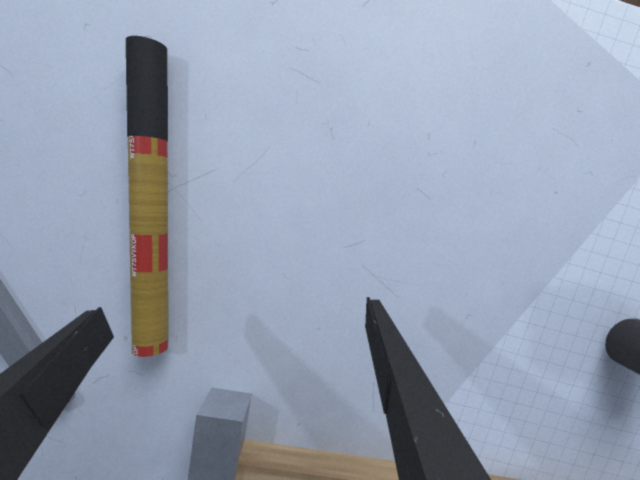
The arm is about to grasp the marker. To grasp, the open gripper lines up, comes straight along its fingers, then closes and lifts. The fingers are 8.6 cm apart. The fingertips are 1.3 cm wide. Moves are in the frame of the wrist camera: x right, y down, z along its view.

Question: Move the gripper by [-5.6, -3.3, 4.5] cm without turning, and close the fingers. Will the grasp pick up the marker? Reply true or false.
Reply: true
